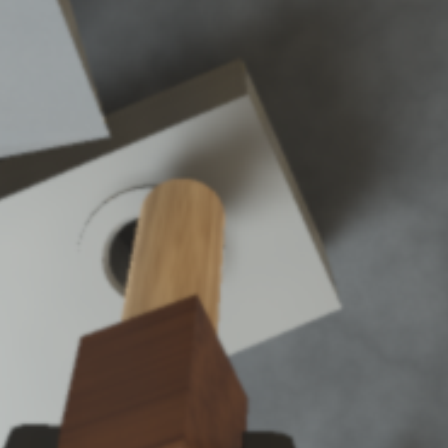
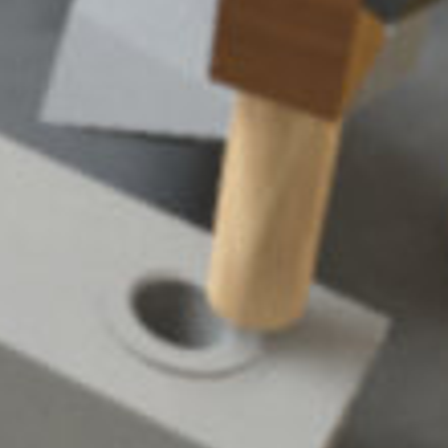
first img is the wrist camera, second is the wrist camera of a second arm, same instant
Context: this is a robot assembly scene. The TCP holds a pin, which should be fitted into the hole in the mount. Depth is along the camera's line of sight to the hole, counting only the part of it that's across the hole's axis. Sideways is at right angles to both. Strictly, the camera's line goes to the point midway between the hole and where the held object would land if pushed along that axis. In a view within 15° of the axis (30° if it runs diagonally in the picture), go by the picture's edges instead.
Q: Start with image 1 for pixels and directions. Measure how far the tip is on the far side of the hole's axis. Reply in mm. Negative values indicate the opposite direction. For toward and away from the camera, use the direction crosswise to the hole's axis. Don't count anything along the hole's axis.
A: -7
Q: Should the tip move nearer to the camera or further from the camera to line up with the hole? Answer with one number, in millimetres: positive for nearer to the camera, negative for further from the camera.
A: -7
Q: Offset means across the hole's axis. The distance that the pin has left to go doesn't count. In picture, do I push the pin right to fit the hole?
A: No
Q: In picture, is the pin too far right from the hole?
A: Yes
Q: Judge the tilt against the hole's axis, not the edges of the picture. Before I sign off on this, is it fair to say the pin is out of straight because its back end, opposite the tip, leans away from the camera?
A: Yes
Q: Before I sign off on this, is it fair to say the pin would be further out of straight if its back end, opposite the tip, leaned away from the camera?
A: Yes
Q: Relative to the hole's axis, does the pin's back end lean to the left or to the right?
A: left
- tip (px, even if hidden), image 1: (183, 213)
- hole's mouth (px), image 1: (151, 258)
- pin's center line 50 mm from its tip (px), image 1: (157, 425)
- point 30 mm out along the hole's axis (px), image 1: (146, 342)
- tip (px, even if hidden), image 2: (255, 301)
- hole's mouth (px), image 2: (183, 309)
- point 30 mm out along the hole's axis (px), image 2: (249, 123)
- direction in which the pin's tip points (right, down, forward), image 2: [0.05, 0.74, 0.67]
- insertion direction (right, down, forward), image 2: [-0.12, 0.76, 0.64]
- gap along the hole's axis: 2 mm
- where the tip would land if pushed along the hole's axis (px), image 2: (251, 312)
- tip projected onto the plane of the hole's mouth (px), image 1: (182, 208)
